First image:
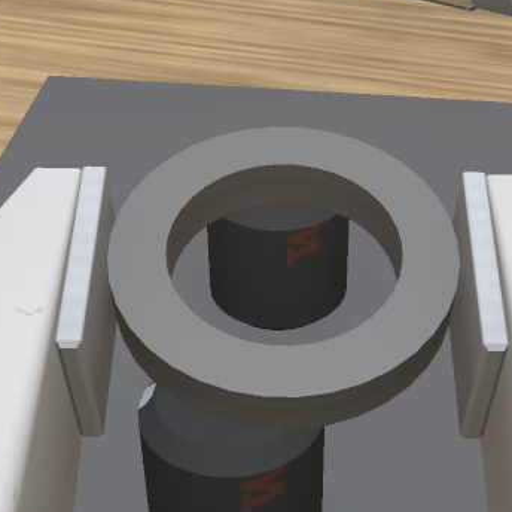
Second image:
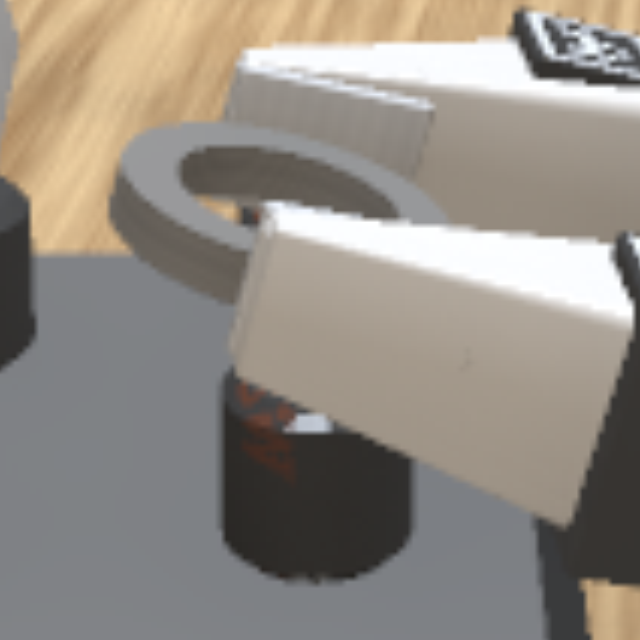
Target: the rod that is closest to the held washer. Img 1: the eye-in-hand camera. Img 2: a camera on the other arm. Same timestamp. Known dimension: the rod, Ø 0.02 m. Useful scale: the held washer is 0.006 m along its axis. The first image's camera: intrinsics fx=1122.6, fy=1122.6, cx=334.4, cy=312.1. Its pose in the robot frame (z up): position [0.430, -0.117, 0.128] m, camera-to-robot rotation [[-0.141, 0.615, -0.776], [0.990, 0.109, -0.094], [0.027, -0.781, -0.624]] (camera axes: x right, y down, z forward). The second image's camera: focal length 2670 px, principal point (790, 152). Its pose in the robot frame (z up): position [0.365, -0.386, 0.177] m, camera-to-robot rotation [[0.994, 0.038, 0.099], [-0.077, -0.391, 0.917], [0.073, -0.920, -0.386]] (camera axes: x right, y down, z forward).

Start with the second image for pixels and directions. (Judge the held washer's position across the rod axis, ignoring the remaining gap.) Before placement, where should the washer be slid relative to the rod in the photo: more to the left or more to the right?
It should be slid more to the right.

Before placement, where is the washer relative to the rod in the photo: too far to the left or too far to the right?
It's too far to the left.

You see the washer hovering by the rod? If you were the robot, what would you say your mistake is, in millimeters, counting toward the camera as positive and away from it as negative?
-5.3 mm

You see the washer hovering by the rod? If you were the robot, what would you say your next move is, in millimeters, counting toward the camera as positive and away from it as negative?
+5.3 mm

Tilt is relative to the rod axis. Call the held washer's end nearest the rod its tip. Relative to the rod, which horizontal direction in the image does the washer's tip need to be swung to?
Right

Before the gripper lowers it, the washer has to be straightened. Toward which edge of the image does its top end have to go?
Left

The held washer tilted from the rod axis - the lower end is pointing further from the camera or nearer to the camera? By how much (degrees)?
2 degrees nearer

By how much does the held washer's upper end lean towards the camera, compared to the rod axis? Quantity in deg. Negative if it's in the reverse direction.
-2
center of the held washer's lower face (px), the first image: (284, 286)
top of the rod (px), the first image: (231, 394)
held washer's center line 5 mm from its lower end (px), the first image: (284, 255)
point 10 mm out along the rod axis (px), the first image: (228, 321)
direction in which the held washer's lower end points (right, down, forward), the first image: [-0.04, 0.60, 0.80]
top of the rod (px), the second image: (318, 369)
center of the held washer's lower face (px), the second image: (275, 246)
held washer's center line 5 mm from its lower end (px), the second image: (287, 202)
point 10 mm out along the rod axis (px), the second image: (319, 281)
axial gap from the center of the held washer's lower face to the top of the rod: 11.5 mm
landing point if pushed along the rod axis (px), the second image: (275, 346)
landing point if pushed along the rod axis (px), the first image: (284, 369)

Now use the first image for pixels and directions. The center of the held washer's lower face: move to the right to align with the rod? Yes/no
no

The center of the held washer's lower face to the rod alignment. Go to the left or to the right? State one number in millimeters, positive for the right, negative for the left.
-5.8
